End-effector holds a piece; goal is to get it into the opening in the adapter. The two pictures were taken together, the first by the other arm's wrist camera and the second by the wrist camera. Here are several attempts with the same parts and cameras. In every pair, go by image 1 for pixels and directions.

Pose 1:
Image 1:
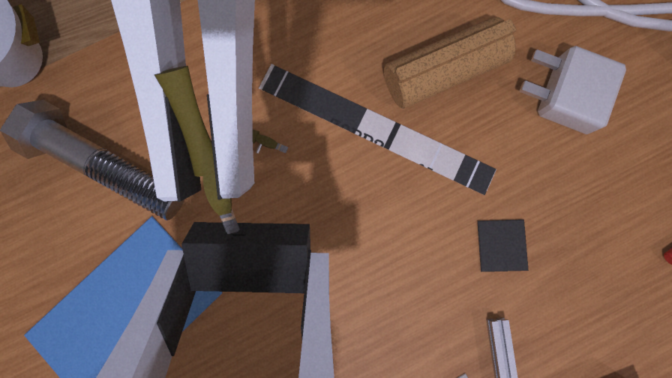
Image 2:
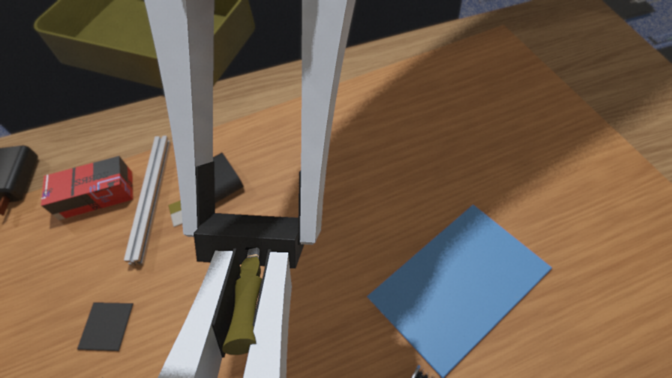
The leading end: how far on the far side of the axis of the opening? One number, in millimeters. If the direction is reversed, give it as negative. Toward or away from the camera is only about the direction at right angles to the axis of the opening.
0
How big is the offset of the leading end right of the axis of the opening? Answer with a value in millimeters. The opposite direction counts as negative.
-2
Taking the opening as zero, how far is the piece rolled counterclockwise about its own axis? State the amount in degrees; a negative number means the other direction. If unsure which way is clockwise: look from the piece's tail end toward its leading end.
9.6
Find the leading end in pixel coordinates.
(233, 232)
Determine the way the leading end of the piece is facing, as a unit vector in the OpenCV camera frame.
[0.21, 0.86, 0.46]

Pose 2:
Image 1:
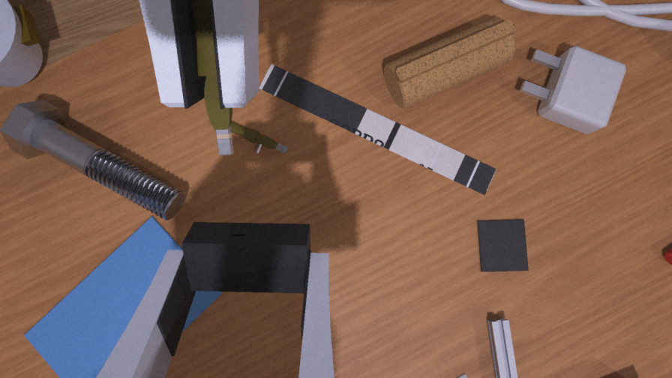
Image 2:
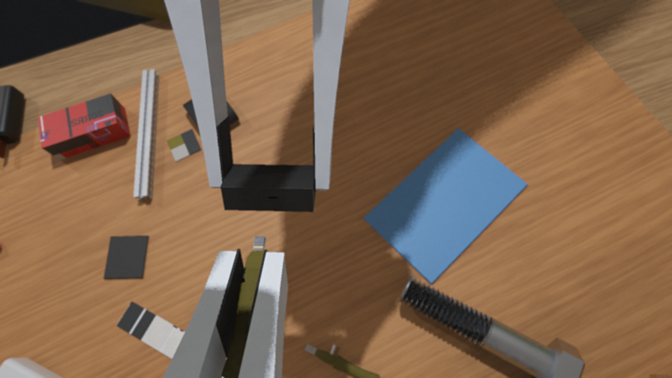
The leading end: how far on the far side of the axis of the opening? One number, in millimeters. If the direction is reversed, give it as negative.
-2
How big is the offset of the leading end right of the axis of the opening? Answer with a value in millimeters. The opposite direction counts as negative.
-1
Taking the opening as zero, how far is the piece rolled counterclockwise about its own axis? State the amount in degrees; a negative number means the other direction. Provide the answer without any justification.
0.0
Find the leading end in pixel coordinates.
(225, 154)
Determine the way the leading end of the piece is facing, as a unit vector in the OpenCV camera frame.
[0.05, 0.93, 0.36]

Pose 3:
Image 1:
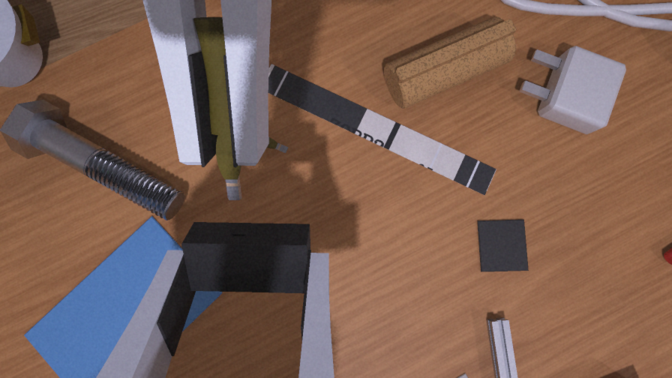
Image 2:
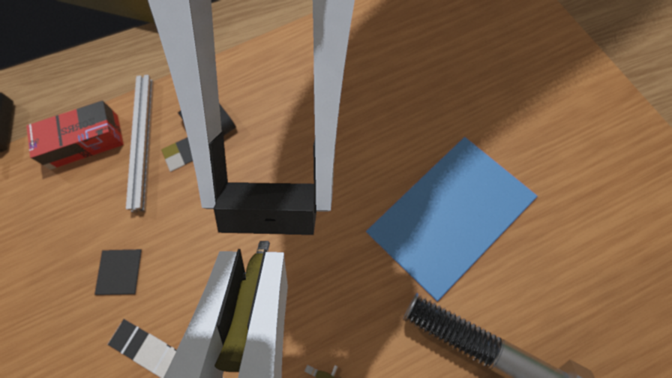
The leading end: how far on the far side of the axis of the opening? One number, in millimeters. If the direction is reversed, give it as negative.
0
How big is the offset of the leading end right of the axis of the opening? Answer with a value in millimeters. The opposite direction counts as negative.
0
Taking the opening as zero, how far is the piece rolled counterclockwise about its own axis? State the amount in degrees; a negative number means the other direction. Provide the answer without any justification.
0.0
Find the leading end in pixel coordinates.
(234, 199)
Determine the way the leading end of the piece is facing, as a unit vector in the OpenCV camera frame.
[0.01, 0.88, 0.48]

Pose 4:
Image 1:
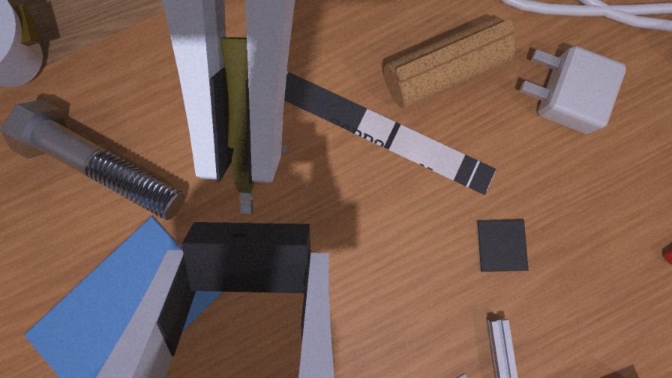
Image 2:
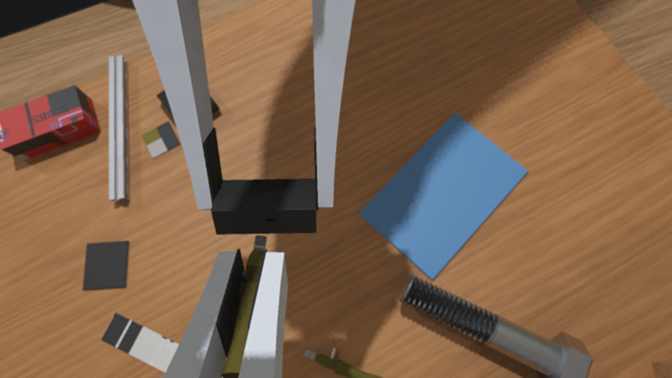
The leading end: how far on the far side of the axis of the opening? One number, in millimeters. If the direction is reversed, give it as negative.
0
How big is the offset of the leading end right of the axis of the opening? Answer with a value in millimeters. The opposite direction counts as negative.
3
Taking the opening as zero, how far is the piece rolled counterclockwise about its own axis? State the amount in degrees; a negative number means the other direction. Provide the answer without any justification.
-9.2
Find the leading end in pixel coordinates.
(246, 213)
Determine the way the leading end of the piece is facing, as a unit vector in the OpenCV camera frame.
[-0.02, 0.91, 0.41]

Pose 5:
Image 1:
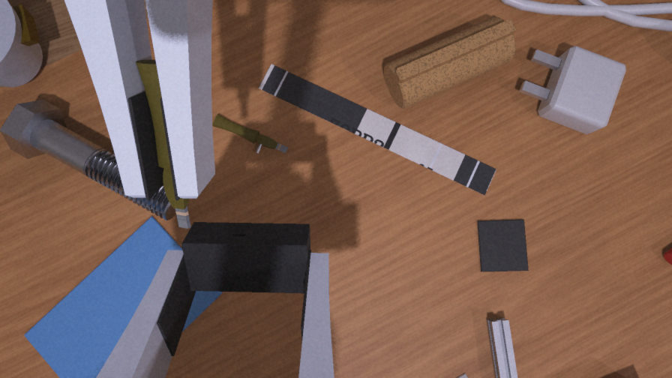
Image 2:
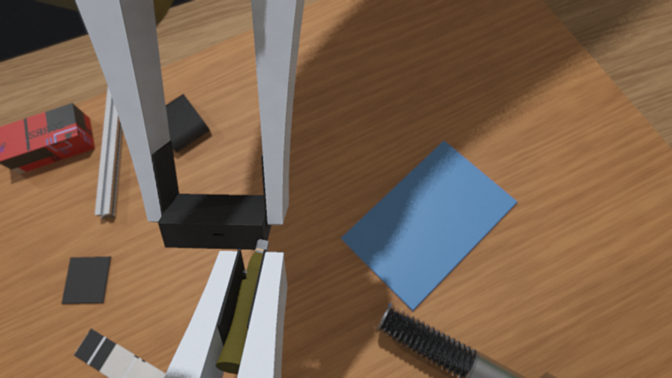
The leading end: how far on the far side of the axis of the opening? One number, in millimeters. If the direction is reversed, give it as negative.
7
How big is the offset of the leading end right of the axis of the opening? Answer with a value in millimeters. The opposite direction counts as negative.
-16
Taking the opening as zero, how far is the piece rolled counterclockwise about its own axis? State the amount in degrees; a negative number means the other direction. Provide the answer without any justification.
-15.5
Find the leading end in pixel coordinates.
(184, 227)
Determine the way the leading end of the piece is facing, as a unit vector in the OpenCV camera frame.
[0.01, 0.88, 0.47]

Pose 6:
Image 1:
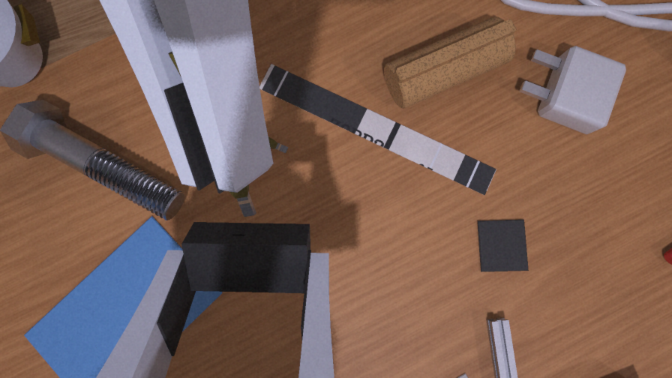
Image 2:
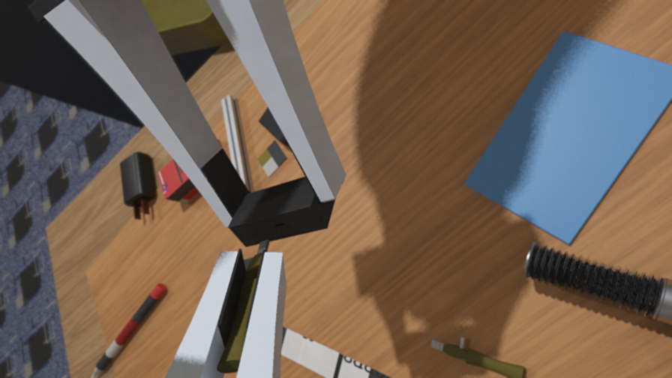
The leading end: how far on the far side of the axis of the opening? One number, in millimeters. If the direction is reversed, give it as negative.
-1
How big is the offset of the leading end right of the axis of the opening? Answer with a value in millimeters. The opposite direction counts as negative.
4
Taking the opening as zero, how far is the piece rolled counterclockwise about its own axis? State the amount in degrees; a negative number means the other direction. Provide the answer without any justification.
0.0
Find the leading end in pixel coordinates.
(249, 215)
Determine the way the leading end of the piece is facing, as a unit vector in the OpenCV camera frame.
[0.21, 0.83, 0.52]
